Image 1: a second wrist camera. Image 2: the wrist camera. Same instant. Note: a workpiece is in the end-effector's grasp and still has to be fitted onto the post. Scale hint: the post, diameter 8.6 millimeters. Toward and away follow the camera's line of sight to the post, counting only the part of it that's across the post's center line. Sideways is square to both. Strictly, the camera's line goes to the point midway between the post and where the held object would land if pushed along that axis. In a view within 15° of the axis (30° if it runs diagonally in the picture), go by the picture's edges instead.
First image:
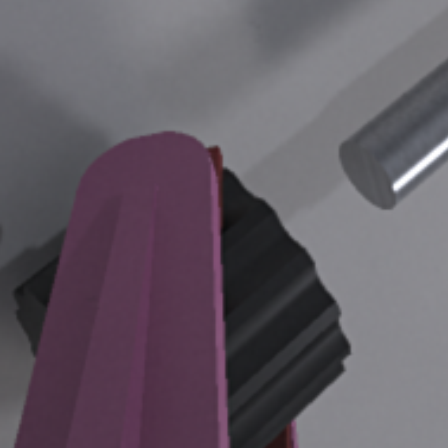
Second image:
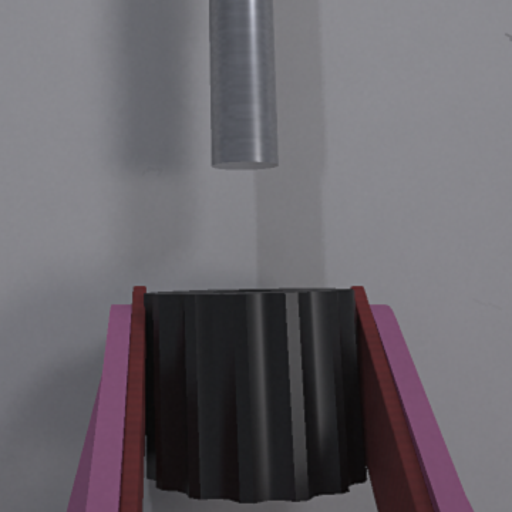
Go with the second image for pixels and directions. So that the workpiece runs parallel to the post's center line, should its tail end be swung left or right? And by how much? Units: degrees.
left, 1 degree
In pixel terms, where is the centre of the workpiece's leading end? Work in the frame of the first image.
[259, 264]
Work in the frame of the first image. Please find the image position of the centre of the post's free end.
[366, 175]
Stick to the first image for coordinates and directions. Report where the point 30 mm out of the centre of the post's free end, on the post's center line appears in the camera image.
[148, 356]
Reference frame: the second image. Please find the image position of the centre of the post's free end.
[245, 166]
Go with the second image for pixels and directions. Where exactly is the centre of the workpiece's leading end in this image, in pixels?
[248, 290]
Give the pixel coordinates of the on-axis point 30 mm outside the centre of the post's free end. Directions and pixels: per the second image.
[251, 413]
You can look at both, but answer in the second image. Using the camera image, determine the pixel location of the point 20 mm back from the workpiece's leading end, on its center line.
[255, 463]
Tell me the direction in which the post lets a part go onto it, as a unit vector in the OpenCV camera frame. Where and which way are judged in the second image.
[-0.01, -0.98, 0.21]
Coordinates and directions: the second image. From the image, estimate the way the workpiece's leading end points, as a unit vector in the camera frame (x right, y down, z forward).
[-0.02, -0.98, 0.21]
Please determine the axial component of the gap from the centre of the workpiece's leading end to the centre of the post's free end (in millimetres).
15.6 mm
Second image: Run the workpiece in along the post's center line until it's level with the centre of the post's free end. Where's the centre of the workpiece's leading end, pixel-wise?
[244, 166]
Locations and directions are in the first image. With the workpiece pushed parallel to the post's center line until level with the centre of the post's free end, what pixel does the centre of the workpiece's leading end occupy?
[366, 175]
